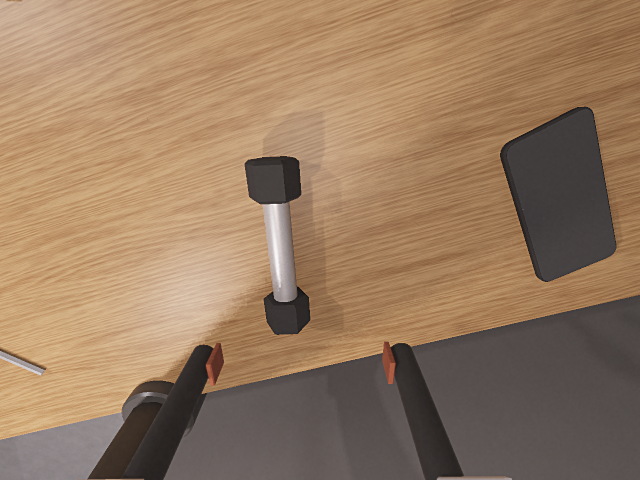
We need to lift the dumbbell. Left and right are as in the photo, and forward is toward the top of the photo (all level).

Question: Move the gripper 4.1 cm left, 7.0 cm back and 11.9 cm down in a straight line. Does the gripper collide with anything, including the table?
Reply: No.
